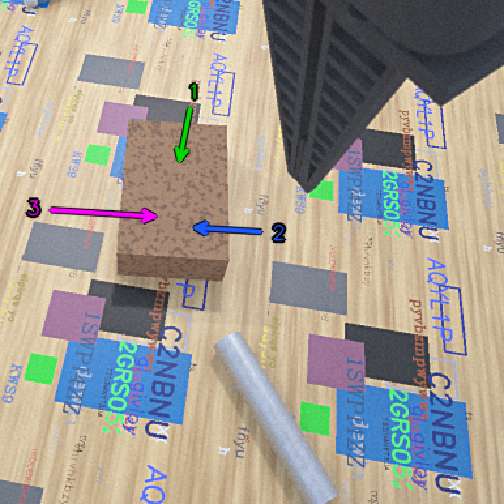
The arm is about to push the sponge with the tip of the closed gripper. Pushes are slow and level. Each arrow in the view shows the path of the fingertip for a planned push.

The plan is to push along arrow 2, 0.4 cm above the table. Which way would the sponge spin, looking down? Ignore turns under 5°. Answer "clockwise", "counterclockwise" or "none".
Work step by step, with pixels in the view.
The push goes from (260, 231) to (195, 227).
In the view, it goes mostly left.
The center of mass is at (173, 197). Projected to the push's height, it's at (172, 206).
The push's line passes below the center of mass.
Pushing left, below the center of mass, turns it clockwise.
Answer: clockwise
